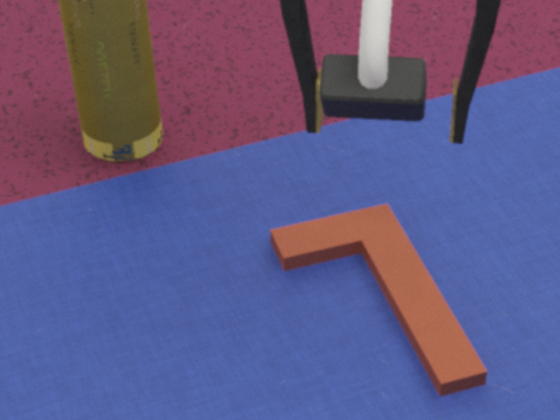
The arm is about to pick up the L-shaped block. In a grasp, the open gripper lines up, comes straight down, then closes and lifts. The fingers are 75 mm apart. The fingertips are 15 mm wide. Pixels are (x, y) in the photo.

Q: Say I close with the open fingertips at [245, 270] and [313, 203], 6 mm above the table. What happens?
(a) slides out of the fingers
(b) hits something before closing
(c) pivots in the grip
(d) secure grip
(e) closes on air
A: a
